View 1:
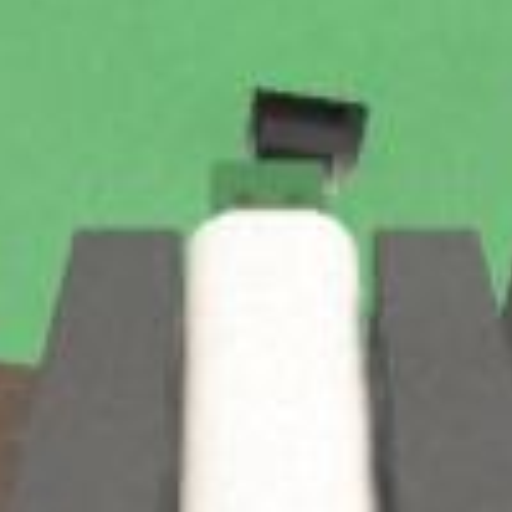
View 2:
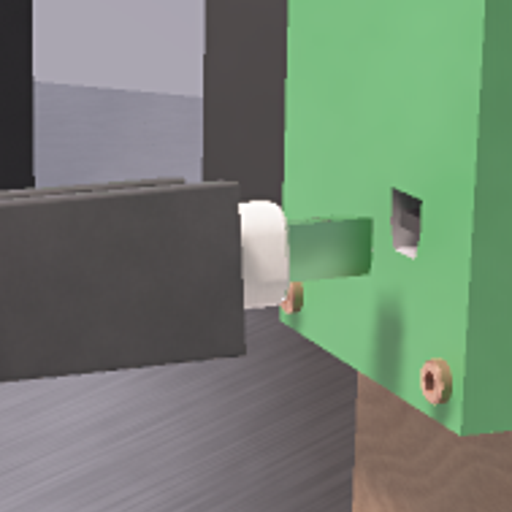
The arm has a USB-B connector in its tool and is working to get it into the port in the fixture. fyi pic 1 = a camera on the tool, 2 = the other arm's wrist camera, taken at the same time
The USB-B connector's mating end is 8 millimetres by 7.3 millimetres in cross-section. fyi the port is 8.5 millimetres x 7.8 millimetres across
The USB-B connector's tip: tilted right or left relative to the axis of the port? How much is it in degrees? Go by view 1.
Left, 1°
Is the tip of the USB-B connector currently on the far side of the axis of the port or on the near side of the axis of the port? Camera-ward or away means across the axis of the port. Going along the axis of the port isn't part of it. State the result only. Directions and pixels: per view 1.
Far side
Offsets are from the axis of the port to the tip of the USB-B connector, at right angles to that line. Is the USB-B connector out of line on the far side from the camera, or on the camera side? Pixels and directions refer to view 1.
On the far side from the camera, 2.3 mm.
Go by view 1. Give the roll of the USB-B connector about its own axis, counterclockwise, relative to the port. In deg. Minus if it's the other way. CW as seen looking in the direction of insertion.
9
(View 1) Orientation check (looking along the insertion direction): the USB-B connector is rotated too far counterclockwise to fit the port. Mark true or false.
True
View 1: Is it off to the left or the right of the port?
left
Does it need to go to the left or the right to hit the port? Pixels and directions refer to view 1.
right
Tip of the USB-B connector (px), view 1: [267, 204]
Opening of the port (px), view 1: [303, 143]
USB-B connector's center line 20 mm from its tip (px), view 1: [272, 355]
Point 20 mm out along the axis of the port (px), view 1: [306, 283]
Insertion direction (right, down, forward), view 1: [0.00, -0.47, 0.89]
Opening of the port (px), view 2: [405, 223]
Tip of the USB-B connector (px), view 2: [359, 244]
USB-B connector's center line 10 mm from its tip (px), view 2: [286, 251]
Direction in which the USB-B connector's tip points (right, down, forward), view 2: [0.97, -0.11, 0.20]
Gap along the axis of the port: 5.1 mm
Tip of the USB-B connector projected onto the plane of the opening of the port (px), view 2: [396, 241]
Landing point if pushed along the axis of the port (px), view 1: [267, 171]
